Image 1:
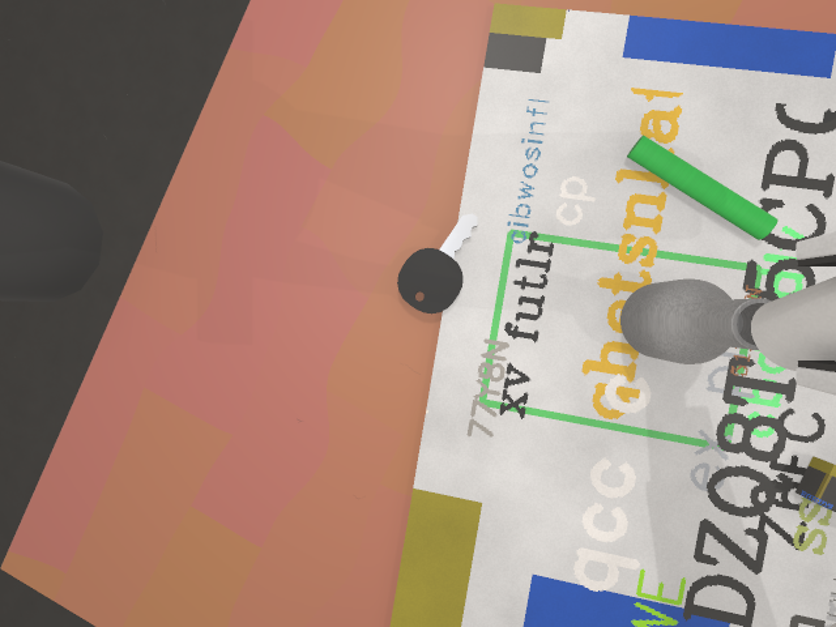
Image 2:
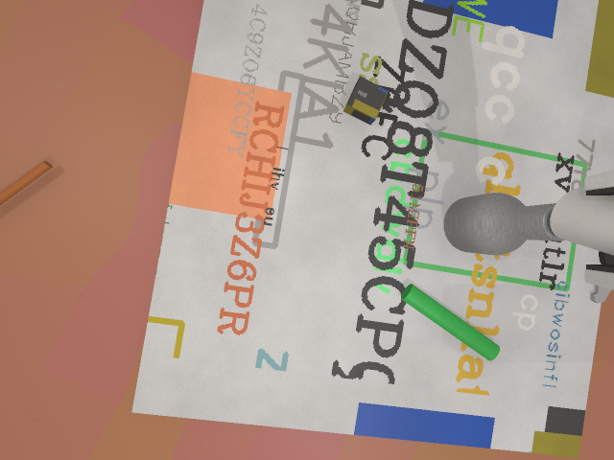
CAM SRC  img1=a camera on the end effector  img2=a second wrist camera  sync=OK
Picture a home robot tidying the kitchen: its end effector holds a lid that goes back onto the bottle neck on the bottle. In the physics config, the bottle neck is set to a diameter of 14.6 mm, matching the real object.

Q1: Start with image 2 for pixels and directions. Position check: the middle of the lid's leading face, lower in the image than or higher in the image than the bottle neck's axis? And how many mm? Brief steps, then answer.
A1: Leading end at [574, 214], bottle neck at [561, 221]
Gap along the axis ≈ 6.8 mm
Pushed straight on, it lands at [555, 215]
Its miss has a component of 6.9 px up in the image
Scale that way ≈ 2.62 px/mm
Offset = 6.9 / 2.62 = 2.6 mm
Answer: 2.6 mm higher

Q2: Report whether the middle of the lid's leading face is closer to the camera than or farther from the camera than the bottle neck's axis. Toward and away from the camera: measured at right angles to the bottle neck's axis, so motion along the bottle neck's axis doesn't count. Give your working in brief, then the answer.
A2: Image 2: leading end at [574, 214], bottle neck at [561, 221]
Image 1: leading end at [790, 334], bottle neck at [759, 324]
Let g be the gap along the axis, d the offset away from image 2's camera, and s the offset downward in image 2
s ≈ -2.6 mm
In image 2 it looks 3.6 mm out along the axis: 0.75 g + 0.67 d + 0.01 s = 3.6
In image 1 it looks 5.9 mm out along the axis: 0.6 g - 0.79 d - 0.07 s = 5.9
Solving: g = 6.7 mm, d = -2.1 mm
Answer: Closer
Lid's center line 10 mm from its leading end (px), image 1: [826, 325]
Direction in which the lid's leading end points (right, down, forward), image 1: [0.10, 0.28, 0.95]
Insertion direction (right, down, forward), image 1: [0.09, 0.00, 1.00]
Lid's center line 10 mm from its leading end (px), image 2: [606, 221]
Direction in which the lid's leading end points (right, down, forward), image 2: [-0.10, -0.28, 0.95]
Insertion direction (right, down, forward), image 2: [-0.09, 0.00, 1.00]
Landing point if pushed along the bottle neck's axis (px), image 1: [768, 333]
